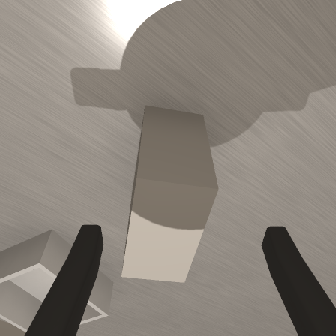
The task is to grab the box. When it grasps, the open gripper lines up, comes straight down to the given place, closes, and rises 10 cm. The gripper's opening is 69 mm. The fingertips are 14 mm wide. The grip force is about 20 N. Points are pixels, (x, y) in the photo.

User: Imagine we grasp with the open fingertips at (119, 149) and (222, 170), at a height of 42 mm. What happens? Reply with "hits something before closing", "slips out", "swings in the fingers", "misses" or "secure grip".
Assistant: secure grip
